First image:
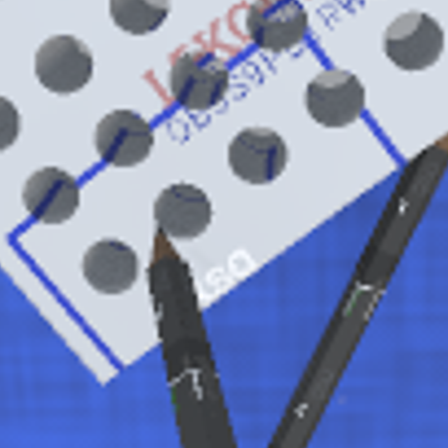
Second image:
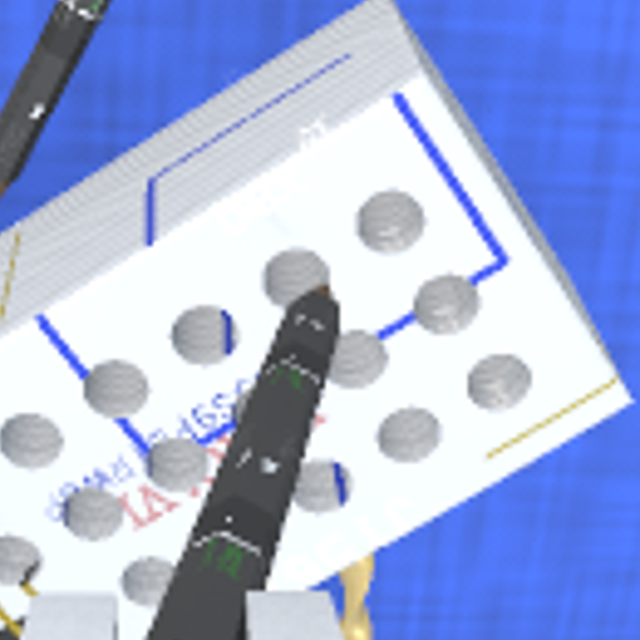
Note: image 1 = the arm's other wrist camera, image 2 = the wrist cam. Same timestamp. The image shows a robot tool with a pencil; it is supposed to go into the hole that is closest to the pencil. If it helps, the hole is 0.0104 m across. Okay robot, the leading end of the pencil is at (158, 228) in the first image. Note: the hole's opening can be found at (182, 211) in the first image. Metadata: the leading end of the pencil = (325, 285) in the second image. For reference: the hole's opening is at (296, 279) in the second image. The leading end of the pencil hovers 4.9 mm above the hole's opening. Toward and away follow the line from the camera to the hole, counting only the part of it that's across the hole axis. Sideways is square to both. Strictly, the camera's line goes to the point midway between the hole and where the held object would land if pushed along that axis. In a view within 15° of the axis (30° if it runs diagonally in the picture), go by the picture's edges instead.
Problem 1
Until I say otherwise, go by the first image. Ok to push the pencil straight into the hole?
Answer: Not yet. Swing the pencil's tail end 14° left and 6° toward the camera, pivoting on its leading end. Move the pencil 0.3 cm right and 0.3 cm toward the camera. Then push it straight in.
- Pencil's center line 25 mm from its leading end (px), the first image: (174, 298)
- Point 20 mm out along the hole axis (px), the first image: (172, 244)
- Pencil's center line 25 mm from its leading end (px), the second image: (309, 331)
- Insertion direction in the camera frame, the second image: [-0.08, -0.38, 0.92]
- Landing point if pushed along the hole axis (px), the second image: (323, 271)
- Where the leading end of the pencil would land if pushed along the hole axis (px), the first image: (161, 220)
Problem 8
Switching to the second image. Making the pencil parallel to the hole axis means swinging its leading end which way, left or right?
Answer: Left
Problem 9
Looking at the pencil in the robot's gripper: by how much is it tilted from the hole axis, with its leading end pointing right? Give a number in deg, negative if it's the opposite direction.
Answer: 8
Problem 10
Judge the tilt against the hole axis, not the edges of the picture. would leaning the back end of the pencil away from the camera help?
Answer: yes
